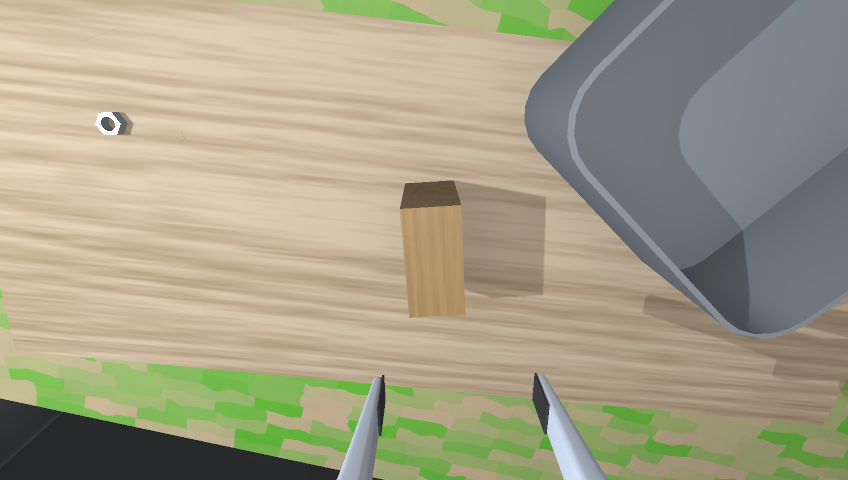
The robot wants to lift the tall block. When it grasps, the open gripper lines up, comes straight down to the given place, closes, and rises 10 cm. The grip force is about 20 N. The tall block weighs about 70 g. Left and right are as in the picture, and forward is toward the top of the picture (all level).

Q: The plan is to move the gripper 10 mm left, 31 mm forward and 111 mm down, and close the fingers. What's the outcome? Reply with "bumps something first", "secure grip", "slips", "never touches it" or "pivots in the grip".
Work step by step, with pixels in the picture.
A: Open fingertips: [382, 208] and [470, 207]
Their height above the table: 39 mm
Way in: clear.
The fingers overlap it by 22 mm from their tips.
Width at the pads: 31 mm
Once gripped, the pads press on it head-on.
Weight: about 70 g
Center of mass: [433, 244], 24 mm horizontally from the middle of where it's gripped
The pads can hold that.
Answer: secure grip
